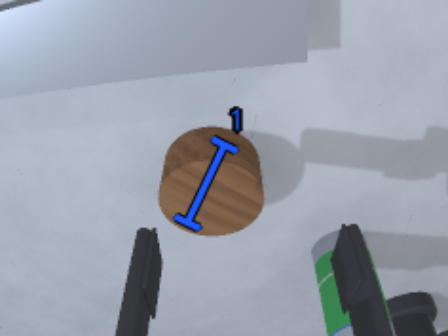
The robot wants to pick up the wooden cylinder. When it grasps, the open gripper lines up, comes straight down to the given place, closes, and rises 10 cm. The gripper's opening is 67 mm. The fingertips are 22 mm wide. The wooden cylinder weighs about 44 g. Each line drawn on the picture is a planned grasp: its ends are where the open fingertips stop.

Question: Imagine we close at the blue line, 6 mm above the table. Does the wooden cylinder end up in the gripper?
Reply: No.
